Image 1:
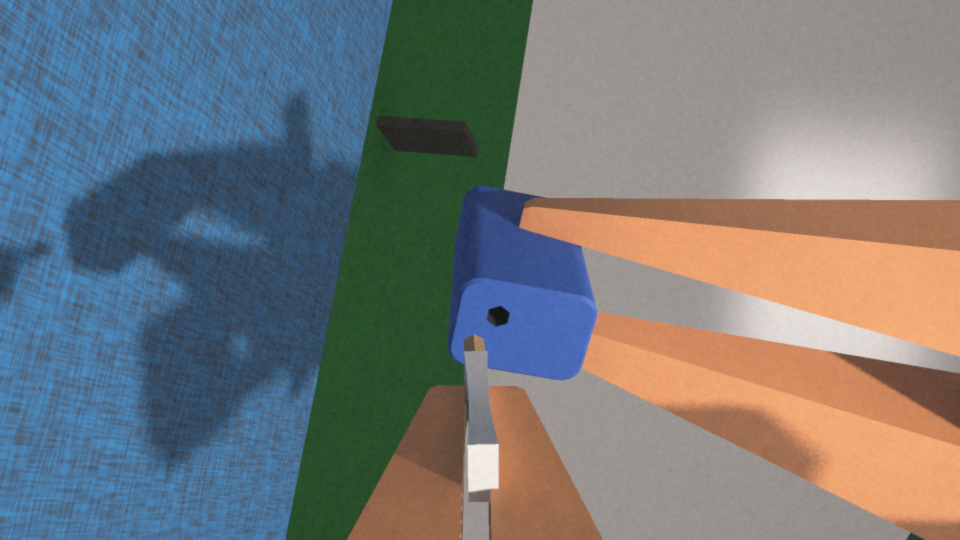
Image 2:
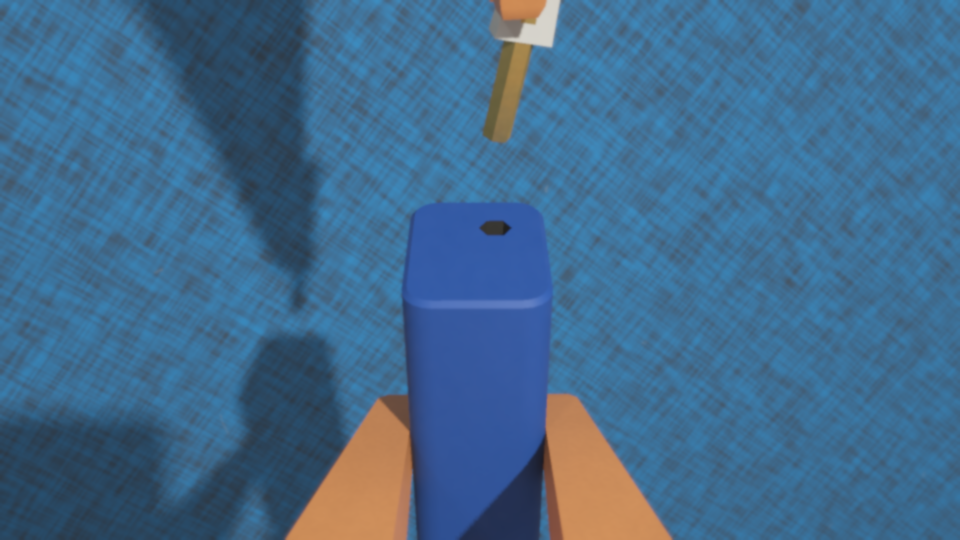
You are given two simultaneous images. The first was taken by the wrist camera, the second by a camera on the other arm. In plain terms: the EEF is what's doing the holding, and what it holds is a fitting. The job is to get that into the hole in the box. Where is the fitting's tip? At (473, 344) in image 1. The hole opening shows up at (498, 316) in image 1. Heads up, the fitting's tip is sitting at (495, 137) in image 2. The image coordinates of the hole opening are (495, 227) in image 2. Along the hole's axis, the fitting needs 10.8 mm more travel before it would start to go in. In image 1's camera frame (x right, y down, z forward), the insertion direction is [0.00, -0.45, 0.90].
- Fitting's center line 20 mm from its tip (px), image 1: (477, 392)
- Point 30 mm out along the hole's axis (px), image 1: (501, 420)
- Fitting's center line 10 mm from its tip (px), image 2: (514, 61)
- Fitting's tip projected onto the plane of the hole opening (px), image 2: (495, 211)
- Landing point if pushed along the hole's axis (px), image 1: (474, 311)
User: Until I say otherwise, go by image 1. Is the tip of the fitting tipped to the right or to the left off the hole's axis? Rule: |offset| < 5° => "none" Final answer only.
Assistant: none
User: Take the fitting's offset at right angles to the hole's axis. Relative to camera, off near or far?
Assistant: Near
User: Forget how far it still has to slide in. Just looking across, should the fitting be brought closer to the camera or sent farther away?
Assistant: farther away
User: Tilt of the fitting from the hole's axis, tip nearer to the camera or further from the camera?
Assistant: Further
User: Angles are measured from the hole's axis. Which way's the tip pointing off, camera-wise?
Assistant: Away from the camera.
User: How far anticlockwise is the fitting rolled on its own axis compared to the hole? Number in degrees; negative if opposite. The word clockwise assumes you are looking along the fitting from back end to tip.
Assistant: 12
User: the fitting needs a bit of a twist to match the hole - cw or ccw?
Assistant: cw
